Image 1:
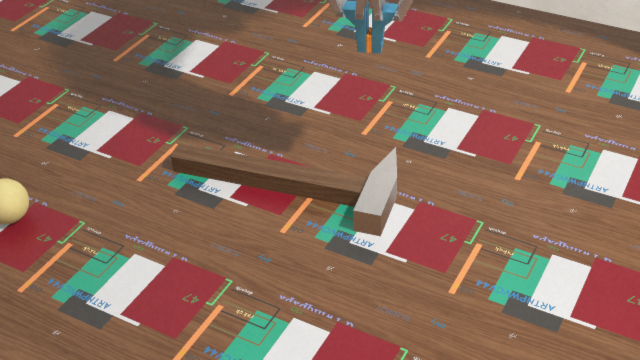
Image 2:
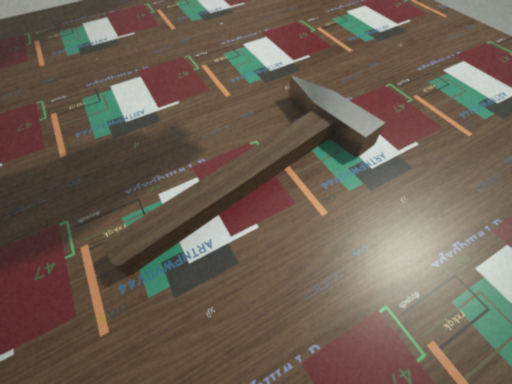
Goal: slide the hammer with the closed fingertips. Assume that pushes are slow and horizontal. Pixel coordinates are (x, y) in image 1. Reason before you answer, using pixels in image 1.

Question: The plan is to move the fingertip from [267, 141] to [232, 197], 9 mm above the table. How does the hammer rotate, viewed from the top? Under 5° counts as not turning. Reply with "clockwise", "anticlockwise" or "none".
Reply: Center of mass: [365, 193]
Looking along the push, its line passes 112 mm right of the center of mass.
Pushing on the right turns it counterclockwise.
Answer: anticlockwise
